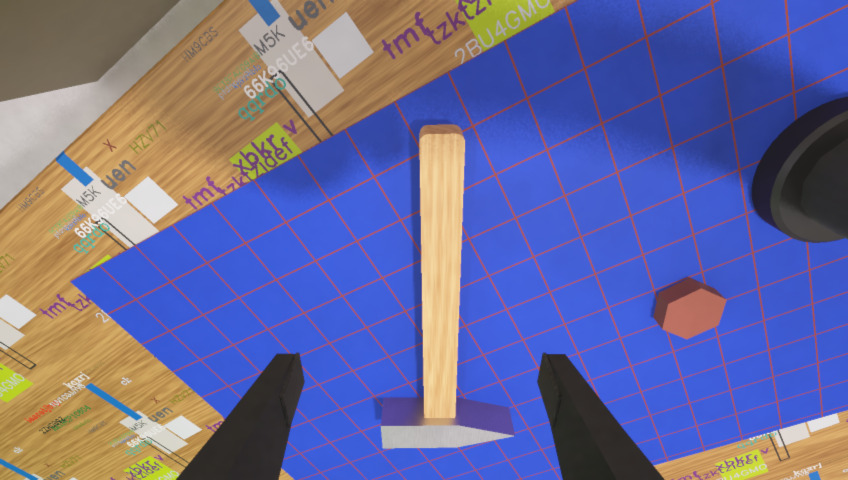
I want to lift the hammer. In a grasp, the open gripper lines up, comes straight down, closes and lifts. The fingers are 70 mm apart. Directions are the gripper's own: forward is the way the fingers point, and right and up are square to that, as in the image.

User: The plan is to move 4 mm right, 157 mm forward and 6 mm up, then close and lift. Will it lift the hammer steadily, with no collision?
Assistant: No.
